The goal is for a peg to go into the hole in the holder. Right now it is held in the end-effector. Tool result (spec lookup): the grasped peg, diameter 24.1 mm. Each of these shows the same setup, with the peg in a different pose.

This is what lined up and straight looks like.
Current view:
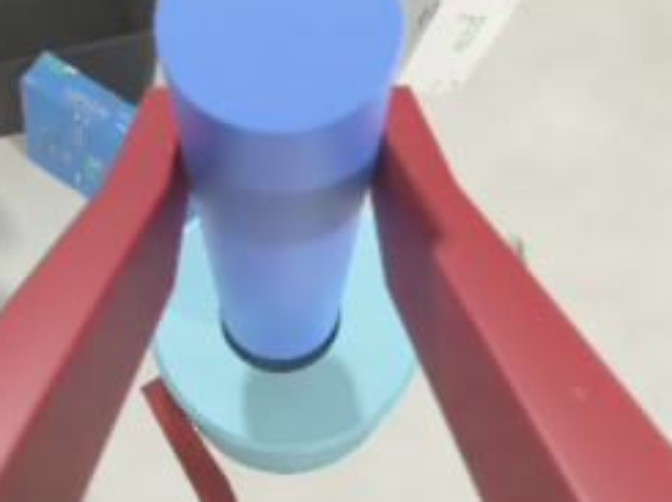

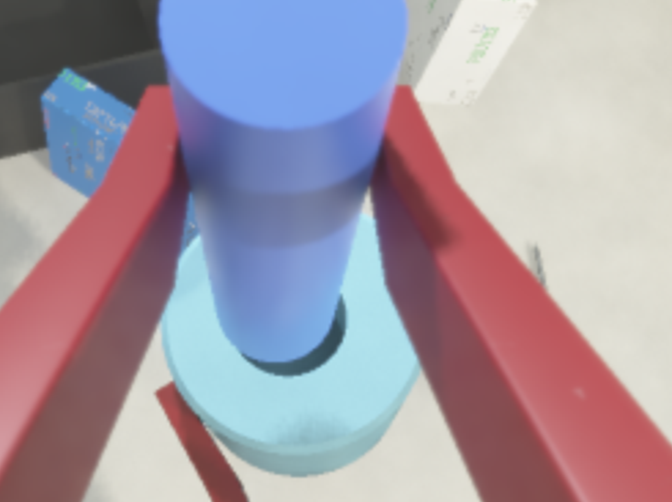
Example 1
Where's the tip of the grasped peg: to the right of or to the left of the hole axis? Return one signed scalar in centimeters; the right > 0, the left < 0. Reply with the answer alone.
-0.21
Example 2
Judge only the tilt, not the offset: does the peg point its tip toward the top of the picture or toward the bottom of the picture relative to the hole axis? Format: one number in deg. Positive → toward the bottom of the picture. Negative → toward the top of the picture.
-0.2
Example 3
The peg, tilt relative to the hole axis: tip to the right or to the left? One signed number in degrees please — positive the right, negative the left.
-2.6
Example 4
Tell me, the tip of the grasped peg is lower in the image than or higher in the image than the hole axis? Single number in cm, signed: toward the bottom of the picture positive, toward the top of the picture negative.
0.14
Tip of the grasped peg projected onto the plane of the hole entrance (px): (278, 324)
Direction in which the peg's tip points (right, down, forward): [-0.02, 0.47, 0.88]

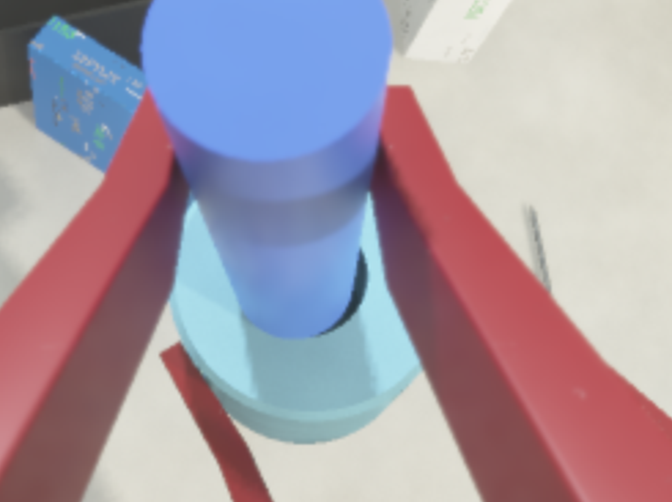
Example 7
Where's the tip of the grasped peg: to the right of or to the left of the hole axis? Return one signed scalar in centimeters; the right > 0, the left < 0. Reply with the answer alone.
-0.23
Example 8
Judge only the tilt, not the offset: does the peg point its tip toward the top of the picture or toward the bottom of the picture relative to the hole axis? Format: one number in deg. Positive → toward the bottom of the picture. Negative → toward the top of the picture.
-2.0
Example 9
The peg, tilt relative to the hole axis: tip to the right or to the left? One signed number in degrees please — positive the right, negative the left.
2.0
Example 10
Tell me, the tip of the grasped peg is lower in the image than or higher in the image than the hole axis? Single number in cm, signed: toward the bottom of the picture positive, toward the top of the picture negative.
0.16
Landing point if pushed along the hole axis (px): (293, 282)
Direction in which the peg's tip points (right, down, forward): [0.03, 0.41, 0.91]

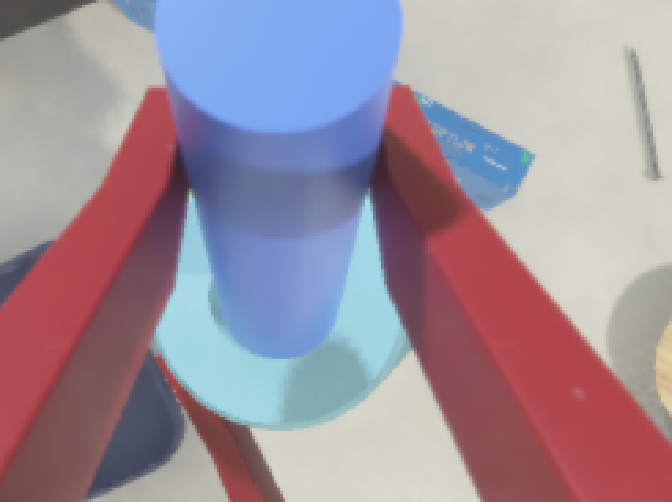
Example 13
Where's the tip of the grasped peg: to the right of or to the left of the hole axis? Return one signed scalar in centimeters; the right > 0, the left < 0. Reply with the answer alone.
0.66
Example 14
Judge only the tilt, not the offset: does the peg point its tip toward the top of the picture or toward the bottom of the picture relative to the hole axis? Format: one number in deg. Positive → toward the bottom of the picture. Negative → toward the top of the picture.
17.4
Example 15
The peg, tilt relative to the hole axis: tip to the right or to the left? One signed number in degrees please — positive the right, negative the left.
-12.8
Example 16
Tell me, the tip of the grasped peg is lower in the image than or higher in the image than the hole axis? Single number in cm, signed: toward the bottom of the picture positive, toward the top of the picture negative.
-0.01
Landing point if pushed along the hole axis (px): (295, 297)
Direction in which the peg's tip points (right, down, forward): [-0.01, 0.46, 0.89]

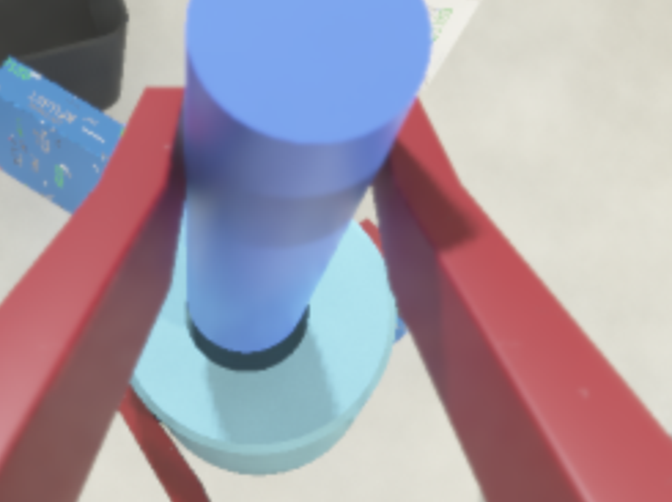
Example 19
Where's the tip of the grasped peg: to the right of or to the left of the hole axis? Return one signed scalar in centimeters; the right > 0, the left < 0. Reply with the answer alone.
-0.01
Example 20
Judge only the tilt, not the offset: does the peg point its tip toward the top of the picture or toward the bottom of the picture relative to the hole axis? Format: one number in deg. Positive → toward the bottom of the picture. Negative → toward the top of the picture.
-1.4
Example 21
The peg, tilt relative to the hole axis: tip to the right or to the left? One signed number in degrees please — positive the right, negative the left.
-4.5
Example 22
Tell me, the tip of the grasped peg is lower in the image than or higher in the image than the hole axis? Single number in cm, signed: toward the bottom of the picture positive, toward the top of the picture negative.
-0.19
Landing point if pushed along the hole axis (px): (246, 302)
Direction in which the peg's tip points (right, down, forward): [-0.10, 0.44, 0.89]
